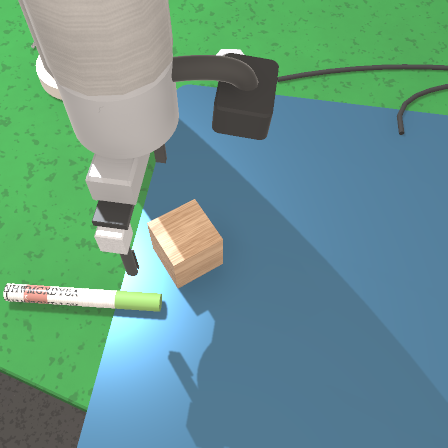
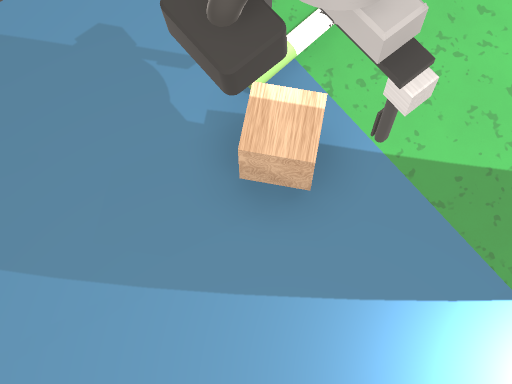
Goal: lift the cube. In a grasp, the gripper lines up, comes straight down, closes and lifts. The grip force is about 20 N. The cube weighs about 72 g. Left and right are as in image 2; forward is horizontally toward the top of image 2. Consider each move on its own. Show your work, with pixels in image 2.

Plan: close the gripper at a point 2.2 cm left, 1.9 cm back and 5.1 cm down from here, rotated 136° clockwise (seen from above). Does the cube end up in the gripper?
Open fingertips: [205, 127] and [358, 143]
Their height above the table: 2.6 cm
Way in: clear.
The fingers overlap it by 2.3 cm from their tips.
Width at the pads: 4.9 cm
Once gripped, the pads press on it head-on.
Weight: about 72 g
Center of mass: [282, 137], 0.1 cm horizontally from the middle of where it's gripped
The pads can hold that.
Answer: Yes.

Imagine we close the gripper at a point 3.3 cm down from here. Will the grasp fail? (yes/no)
Open fingertips: [265, 44] and [368, 152]
Their height above the table: 4.5 cm
Way in: clear.
The fingers overlap it by 0.5 cm from their tips.
They meet a corner or a slope.
That's too steep for friction to hold.
Answer: yes
